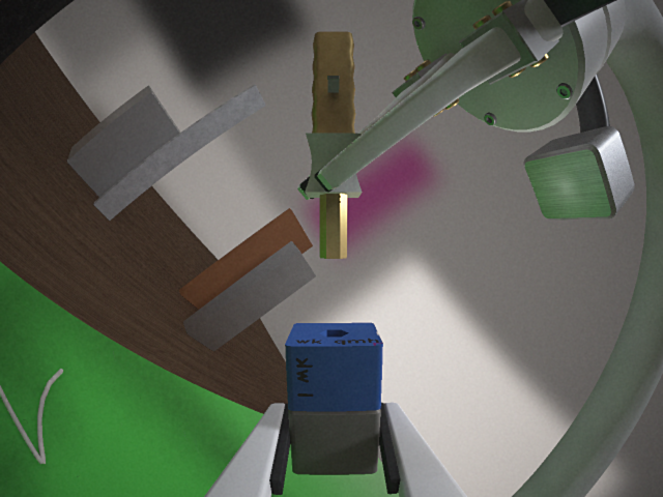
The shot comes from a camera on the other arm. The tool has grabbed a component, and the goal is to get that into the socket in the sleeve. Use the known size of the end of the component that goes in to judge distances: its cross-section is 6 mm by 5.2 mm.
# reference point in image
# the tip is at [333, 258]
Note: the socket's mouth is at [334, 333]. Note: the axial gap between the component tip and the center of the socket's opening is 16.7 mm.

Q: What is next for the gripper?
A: It's lined up and straight, so slide it straight in.
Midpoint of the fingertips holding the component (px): [312, 188]
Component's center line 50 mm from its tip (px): [333, 47]
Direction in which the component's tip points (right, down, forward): [0.00, 1.00, 0.03]
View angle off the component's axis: 87 degrees
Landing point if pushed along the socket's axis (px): [333, 333]
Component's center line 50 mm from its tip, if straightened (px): [331, 47]
